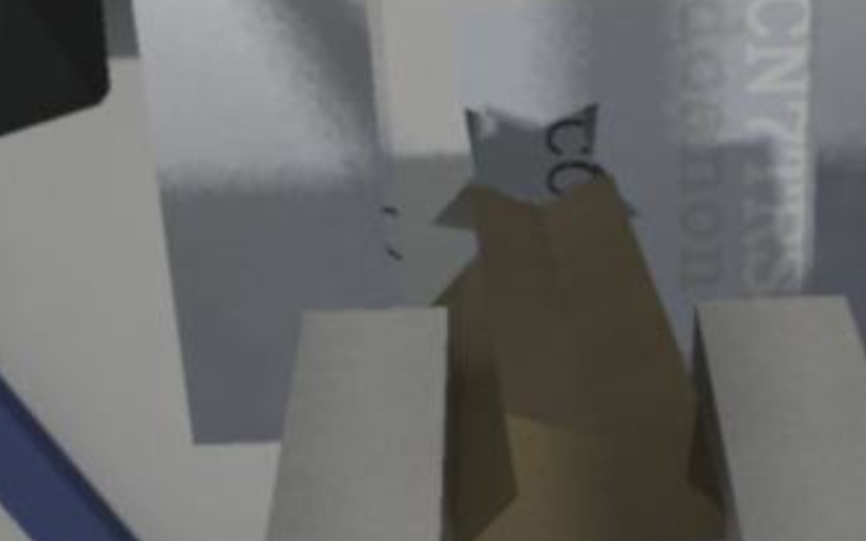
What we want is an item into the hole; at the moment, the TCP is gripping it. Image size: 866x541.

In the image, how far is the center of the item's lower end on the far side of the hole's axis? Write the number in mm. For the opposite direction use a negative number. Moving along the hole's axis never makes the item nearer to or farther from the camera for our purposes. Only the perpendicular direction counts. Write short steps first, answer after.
Leading end at [542, 263], hole at [534, 188]
Gap along the axis ≈ 21.5 mm
Pushed straight in, it lands at [532, 168]
Its miss has a component of 20.8 px to the near side
Scale that way ≈ 8.29 px/mm
Offset = 20.8 / 8.29 = 2.5 mm
=> -2.5
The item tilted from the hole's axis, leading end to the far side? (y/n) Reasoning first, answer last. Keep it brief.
Leading end at [542, 263]
30 mm back along its center line: [600, 502]
If it were straight, that would be at [565, 472]
The difference has a component of 34.4 px to the far side
At about 12.09 px/mm, that's 34.4 / 12.09 = 2.8 mm
Its back end leans asin(2.8 / 30) = 5° that way, so its leading end points to the near side
=> no
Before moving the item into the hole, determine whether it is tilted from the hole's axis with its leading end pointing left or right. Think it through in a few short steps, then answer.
Leading end at [542, 263]
30 mm back along its center line: [600, 502]
If it were straight, that would be at [565, 472]
The difference has a component of 31.9 px right
At about 14.32 px/mm, that's 31.9 / 14.32 = 2.2 mm
Its back end leans asin(2.2 / 30) = 4° that way, so its leading end points left
=> left
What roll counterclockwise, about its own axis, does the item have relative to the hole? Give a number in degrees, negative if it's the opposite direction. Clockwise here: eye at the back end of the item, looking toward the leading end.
0
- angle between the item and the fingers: 12 deg
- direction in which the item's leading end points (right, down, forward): [-0.06, -0.36, 0.93]
